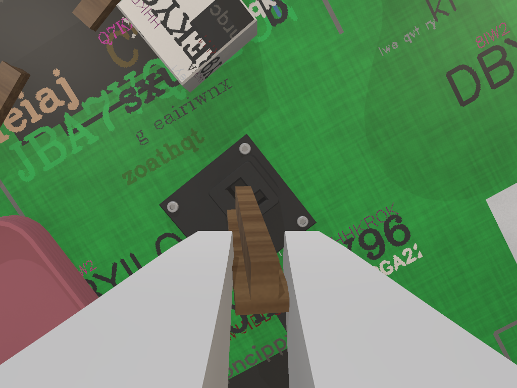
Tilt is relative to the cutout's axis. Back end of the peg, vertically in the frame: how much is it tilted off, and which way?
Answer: 8°, down
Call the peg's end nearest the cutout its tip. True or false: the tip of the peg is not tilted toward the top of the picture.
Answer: False
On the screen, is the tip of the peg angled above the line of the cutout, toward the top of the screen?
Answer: Yes
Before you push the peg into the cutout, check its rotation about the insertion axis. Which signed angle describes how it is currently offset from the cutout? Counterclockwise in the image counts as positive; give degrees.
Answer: -38°
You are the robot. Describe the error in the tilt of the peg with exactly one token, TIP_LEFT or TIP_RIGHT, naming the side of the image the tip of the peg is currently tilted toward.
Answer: TIP_LEFT
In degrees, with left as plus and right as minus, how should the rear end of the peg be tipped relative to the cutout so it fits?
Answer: +7°
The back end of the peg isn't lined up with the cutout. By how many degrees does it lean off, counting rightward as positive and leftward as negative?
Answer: +7°
